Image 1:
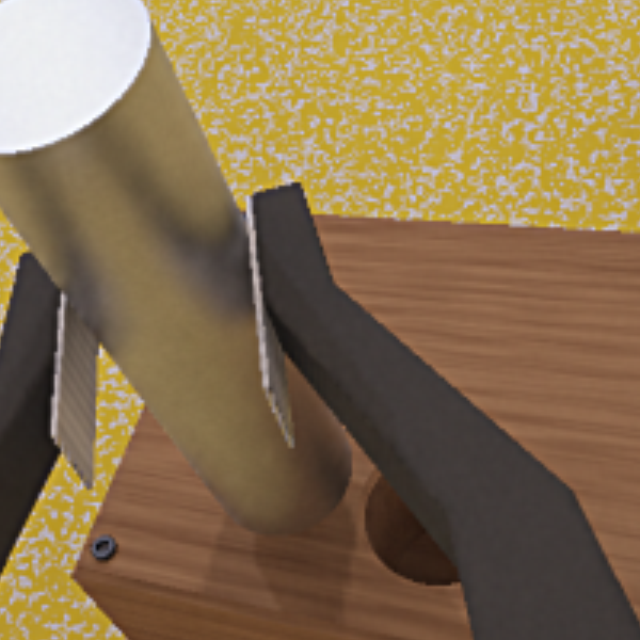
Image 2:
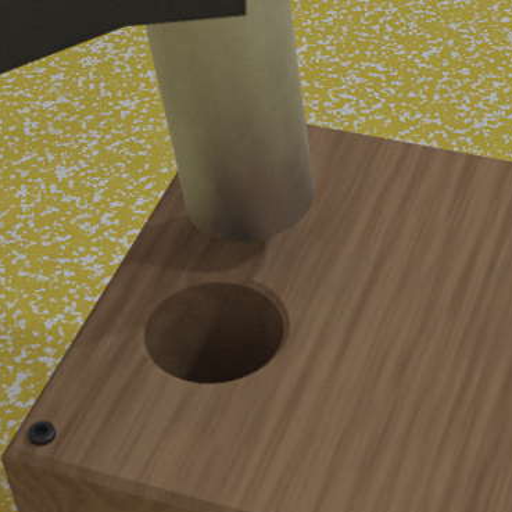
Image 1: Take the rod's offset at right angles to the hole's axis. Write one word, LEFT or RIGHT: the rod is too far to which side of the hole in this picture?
LEFT
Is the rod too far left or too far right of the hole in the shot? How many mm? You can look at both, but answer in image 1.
Left, 21.2 mm
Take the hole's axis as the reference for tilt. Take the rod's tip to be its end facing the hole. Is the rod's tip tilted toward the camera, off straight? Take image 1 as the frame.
No.
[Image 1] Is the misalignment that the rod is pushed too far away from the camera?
Yes
